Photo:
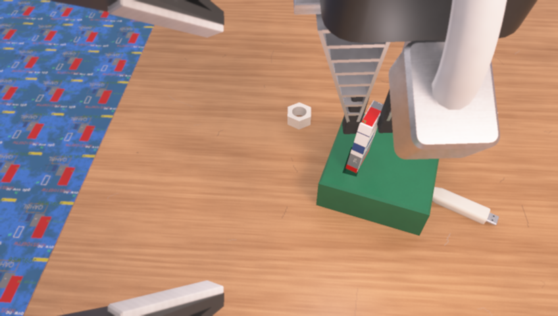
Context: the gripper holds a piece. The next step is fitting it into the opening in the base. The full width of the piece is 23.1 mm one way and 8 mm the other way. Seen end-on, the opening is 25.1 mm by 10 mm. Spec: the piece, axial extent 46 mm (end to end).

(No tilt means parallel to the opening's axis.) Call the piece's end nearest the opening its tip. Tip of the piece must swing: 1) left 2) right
2
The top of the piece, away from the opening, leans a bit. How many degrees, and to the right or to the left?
4° to the right
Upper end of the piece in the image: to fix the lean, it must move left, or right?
left
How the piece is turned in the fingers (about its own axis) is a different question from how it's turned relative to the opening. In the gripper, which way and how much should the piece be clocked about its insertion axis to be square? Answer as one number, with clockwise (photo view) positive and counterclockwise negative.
-31°
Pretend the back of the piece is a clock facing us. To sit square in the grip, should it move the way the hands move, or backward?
It should move backward, 31°.
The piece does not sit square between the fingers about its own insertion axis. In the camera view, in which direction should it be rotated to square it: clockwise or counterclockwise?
Counterclockwise
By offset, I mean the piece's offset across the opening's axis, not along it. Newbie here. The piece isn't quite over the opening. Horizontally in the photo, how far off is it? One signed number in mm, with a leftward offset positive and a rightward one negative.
-2.2 mm
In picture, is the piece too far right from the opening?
Yes
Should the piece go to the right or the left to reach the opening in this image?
The left
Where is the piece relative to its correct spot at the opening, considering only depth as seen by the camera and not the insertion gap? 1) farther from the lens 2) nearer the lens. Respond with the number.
1
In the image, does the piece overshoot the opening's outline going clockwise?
Yes.
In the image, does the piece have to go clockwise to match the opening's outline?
No.
